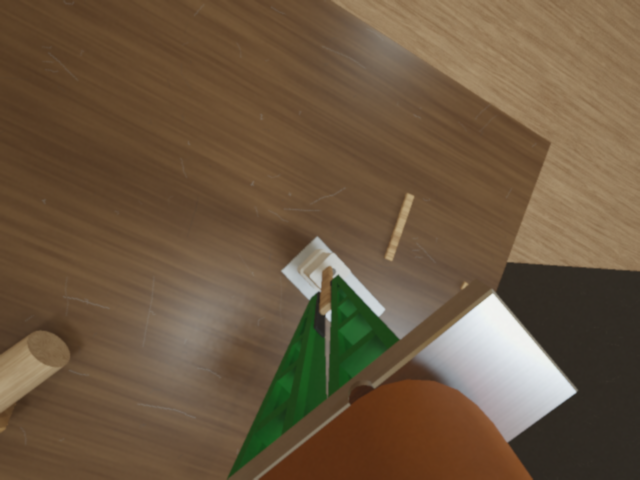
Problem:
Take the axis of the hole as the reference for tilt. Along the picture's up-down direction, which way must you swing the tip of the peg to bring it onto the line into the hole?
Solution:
Downward
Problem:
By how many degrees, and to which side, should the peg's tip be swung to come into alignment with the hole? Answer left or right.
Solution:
12 degrees, left
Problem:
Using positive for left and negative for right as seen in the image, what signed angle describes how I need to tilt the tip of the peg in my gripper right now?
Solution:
12°
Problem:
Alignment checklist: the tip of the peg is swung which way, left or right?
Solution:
right
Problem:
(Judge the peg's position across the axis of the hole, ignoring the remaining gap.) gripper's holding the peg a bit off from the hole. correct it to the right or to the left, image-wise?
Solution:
to the right
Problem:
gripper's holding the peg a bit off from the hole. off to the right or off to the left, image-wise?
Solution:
to the left
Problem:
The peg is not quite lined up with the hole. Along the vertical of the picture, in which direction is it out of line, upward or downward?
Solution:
Upward
